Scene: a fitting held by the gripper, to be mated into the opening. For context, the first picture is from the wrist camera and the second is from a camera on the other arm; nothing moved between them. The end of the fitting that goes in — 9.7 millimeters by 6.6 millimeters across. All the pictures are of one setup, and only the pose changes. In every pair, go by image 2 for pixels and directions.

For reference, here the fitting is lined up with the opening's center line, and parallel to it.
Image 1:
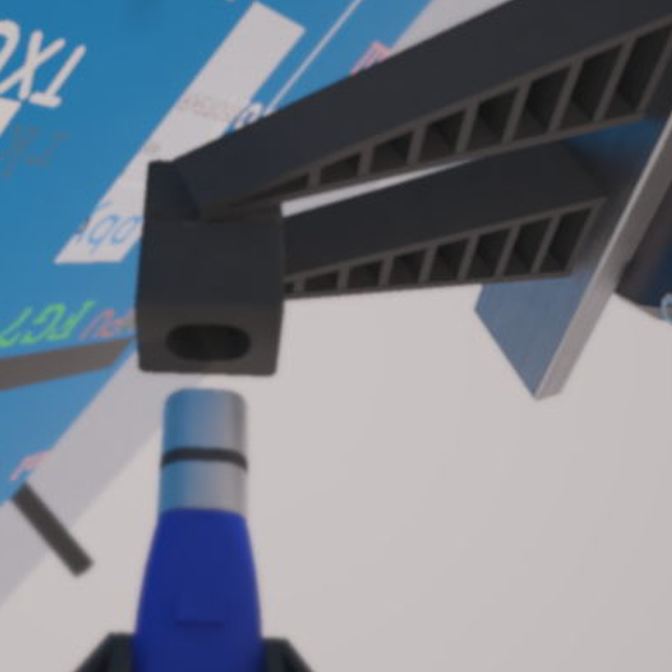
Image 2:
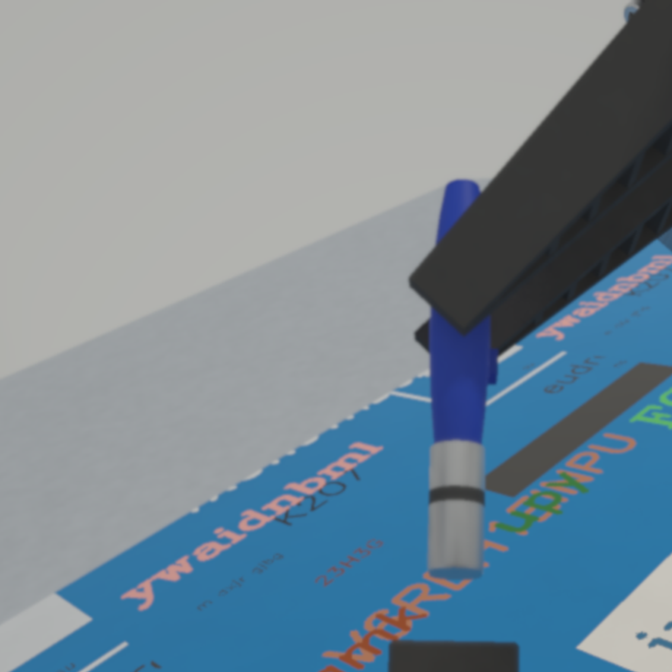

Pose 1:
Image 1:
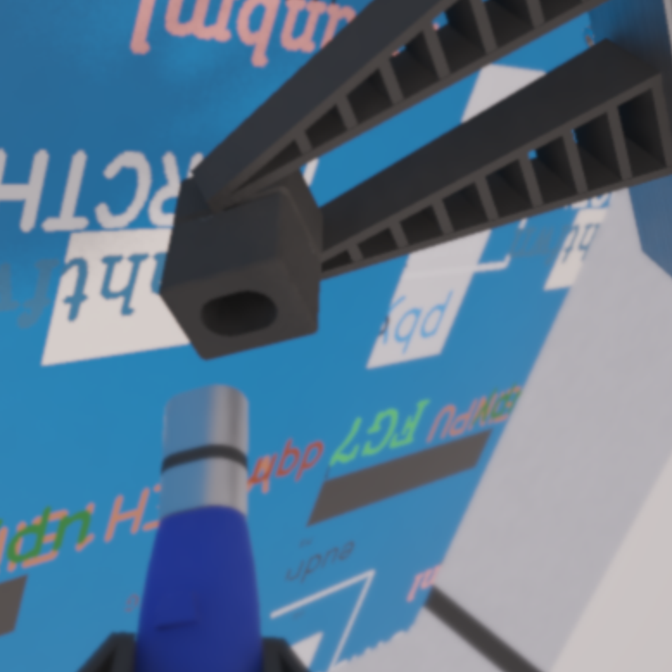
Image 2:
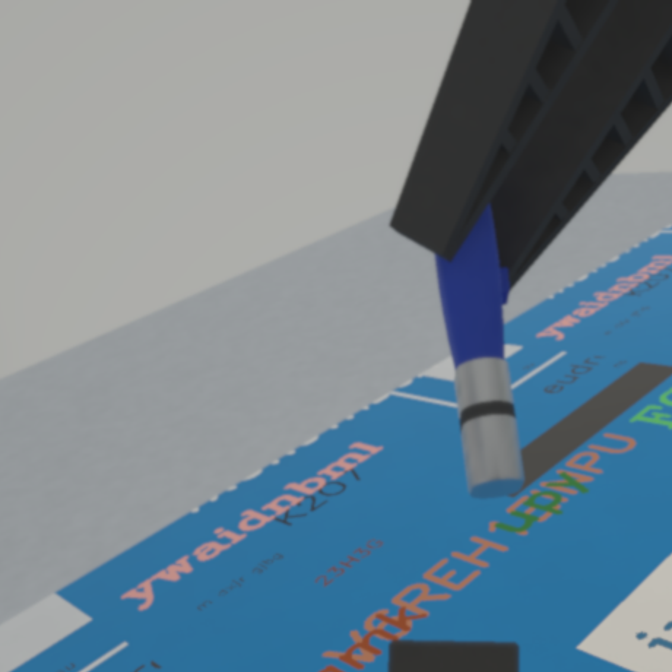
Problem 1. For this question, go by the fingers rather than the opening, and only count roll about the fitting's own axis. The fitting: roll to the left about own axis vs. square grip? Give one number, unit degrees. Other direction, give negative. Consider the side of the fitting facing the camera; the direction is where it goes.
-29
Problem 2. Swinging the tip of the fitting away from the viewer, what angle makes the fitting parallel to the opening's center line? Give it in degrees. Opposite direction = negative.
-1
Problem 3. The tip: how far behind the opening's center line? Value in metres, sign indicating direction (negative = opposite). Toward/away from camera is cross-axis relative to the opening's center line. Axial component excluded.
0.0002
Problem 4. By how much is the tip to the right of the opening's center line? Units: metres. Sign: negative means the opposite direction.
0.0048
